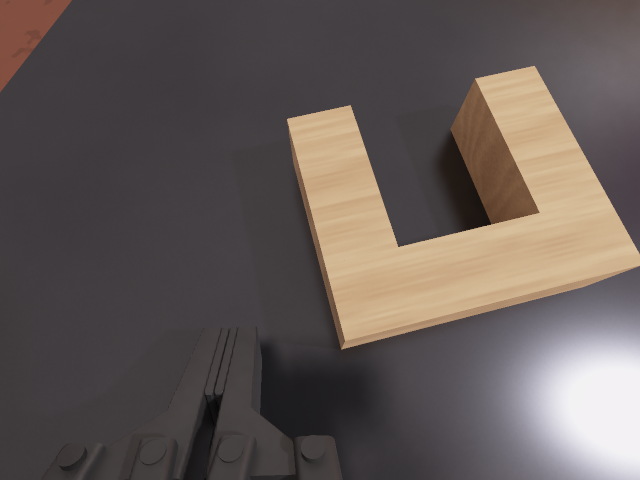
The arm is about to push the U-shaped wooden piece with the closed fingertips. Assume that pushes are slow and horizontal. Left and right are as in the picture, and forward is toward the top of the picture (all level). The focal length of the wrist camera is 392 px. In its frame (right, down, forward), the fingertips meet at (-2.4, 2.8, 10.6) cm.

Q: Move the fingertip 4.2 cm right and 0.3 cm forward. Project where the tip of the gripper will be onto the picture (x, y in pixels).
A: (388, 331)

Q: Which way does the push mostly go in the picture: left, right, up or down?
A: right

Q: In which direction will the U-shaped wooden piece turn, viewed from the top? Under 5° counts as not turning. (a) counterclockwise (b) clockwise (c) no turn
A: a
